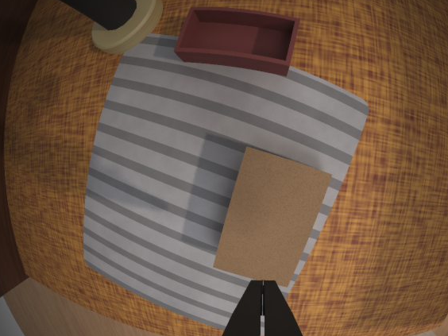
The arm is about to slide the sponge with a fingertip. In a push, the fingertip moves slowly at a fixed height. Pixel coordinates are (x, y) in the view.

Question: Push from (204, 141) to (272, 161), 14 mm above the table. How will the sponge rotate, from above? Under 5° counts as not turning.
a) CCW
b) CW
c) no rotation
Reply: b
